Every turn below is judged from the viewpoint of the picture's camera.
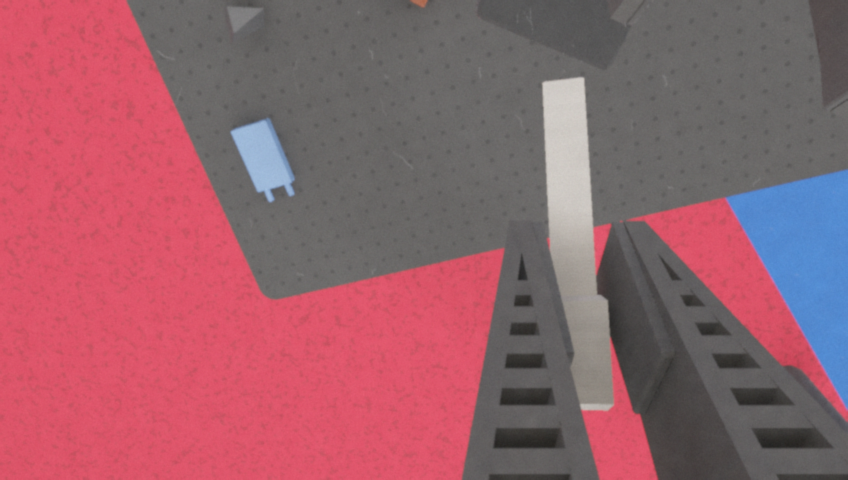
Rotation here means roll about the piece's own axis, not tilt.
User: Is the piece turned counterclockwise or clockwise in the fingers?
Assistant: counterclockwise
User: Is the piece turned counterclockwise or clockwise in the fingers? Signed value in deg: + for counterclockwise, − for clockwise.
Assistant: 15
